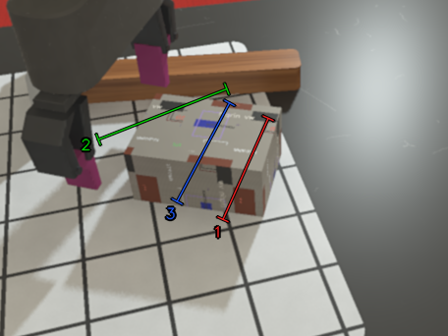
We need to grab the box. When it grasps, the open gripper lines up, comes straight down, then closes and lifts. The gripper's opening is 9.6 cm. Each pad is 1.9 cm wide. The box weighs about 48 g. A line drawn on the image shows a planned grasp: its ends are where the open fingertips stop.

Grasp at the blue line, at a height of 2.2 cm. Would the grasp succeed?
Yes
